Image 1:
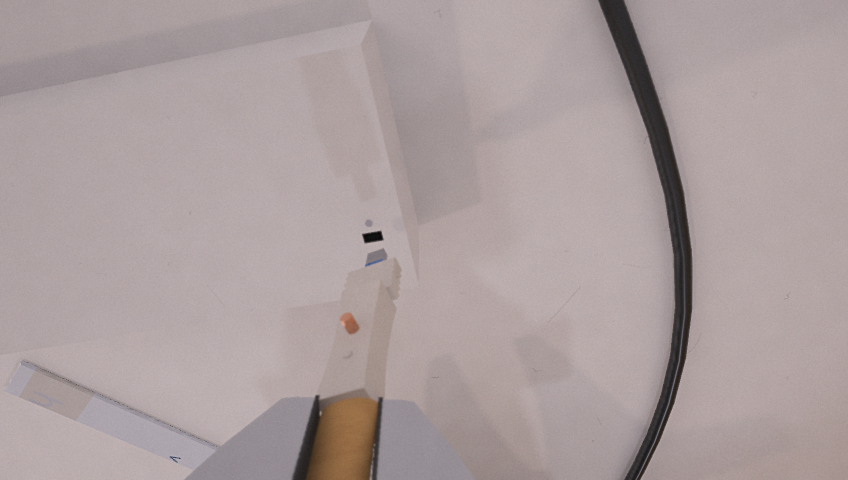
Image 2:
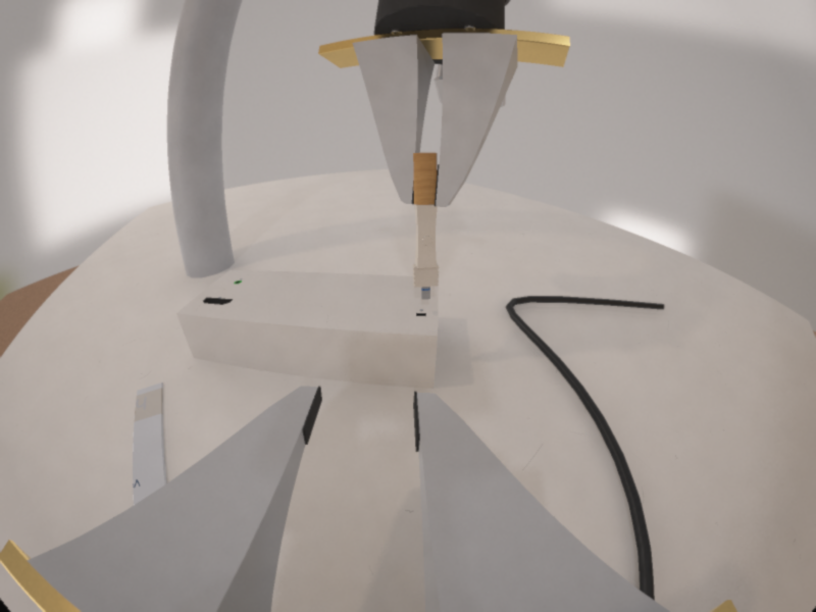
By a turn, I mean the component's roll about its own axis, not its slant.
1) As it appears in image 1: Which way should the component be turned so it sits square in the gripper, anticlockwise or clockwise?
Clockwise

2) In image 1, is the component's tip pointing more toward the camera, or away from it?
Away
